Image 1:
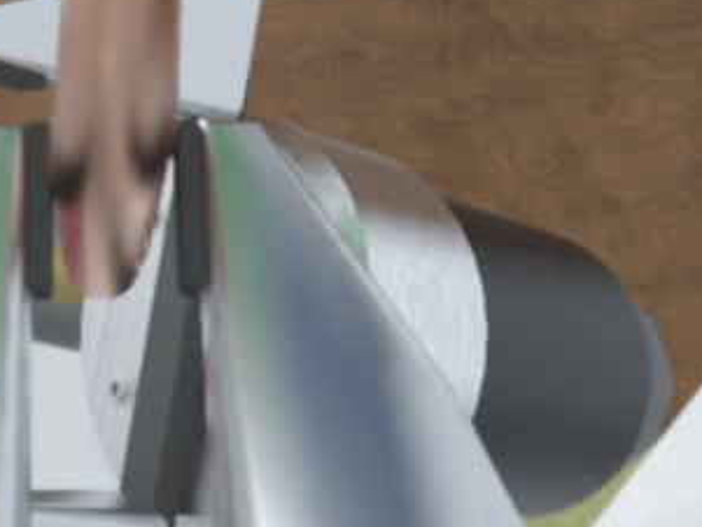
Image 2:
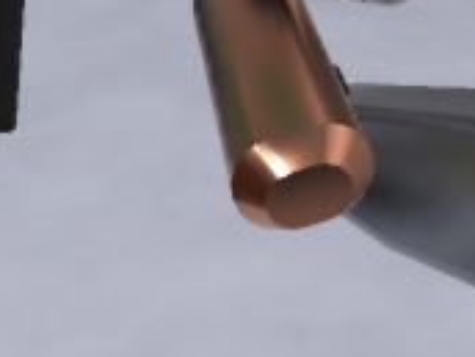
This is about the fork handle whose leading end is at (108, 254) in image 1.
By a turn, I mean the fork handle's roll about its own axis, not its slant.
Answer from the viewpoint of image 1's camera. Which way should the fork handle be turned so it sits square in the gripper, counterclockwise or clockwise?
Counterclockwise
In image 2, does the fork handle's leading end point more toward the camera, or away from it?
Toward
